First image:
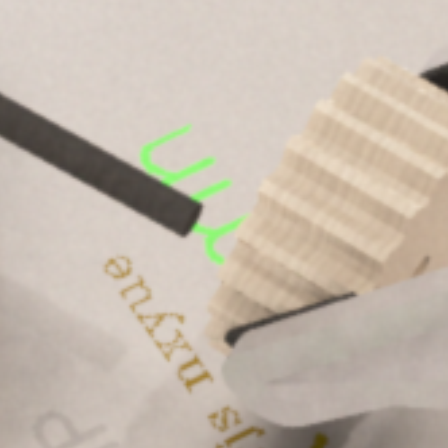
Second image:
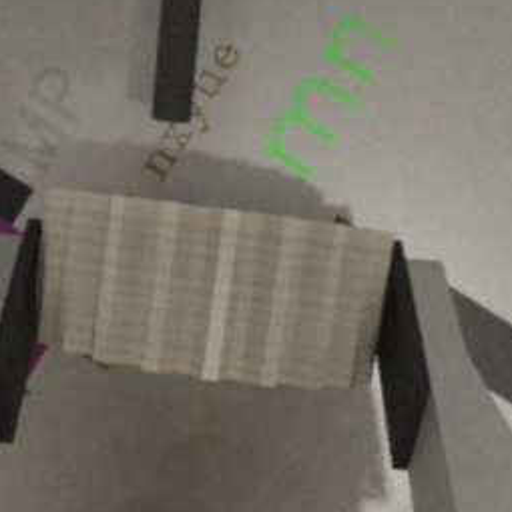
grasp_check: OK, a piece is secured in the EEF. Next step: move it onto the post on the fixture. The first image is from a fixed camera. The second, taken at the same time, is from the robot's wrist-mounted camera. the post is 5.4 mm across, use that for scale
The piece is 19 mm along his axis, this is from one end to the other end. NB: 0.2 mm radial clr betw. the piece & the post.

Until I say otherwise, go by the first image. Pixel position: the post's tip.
(192, 220)
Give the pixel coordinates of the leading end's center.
(297, 202)
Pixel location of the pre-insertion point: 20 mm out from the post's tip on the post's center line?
(318, 290)
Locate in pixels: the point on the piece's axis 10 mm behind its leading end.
(359, 239)
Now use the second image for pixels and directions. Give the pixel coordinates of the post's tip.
(170, 120)
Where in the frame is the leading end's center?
(219, 210)
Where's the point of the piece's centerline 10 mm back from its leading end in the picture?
(209, 285)
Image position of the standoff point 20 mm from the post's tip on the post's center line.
(157, 267)
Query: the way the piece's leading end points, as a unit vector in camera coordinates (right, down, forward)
[0.13, -0.99, -0.10]
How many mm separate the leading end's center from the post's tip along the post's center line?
11.6 mm
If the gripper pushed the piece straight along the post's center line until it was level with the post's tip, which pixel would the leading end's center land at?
(228, 122)
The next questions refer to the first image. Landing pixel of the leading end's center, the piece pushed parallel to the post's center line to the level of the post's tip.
(224, 162)
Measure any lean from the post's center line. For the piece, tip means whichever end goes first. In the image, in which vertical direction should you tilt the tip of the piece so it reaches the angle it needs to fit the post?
Down
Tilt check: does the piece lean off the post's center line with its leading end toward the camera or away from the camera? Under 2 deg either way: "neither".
neither
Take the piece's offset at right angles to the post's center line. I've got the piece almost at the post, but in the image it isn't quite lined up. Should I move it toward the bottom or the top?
bottom
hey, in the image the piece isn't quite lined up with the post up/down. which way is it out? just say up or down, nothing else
up
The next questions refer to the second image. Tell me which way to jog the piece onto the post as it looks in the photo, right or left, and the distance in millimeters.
Left, 7.6 millimeters
